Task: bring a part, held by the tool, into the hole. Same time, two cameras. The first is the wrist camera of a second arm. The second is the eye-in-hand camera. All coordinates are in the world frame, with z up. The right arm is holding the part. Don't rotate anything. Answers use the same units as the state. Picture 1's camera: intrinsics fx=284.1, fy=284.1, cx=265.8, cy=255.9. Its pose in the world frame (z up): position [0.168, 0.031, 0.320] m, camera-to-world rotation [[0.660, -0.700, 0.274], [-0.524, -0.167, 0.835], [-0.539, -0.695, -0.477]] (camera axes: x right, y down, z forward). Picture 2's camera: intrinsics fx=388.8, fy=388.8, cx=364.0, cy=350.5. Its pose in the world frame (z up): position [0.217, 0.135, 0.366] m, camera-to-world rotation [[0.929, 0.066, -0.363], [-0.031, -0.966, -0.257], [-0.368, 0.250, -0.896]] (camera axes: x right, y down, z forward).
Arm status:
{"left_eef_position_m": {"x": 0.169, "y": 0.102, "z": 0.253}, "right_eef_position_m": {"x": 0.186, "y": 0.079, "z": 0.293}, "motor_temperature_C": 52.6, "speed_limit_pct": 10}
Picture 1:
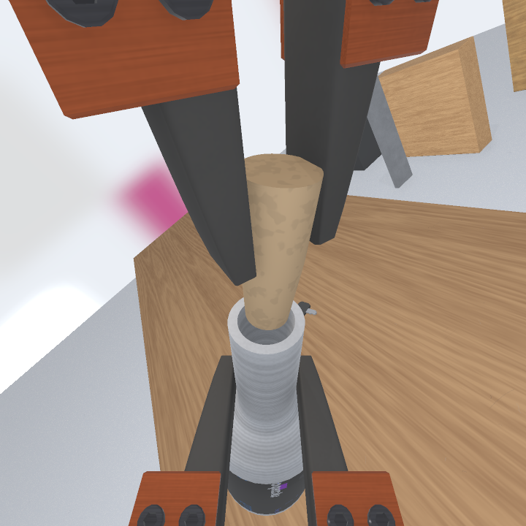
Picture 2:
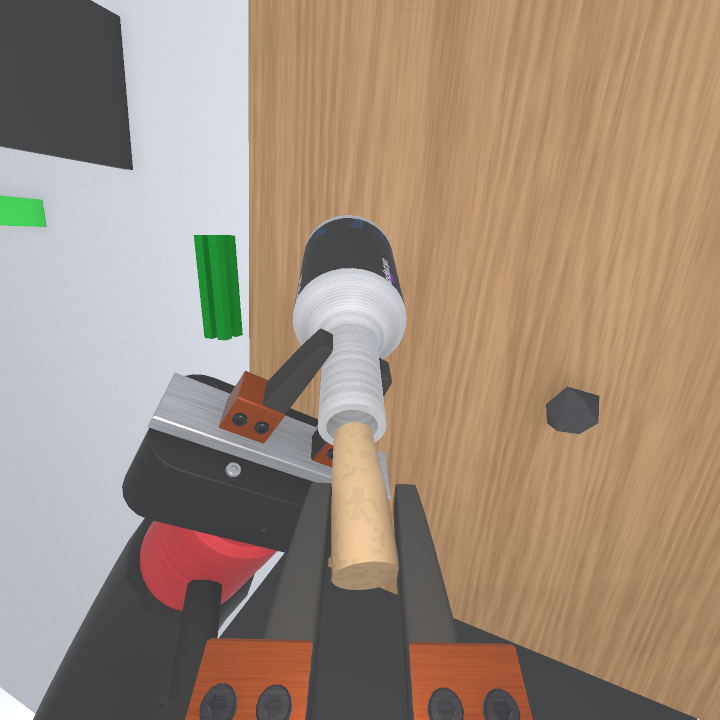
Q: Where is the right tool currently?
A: {"x": 0.186, "y": 0.079, "z": 0.293}

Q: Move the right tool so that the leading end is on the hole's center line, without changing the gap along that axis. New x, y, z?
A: {"x": 0.186, "y": 0.079, "z": 0.293}

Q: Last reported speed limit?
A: 10%
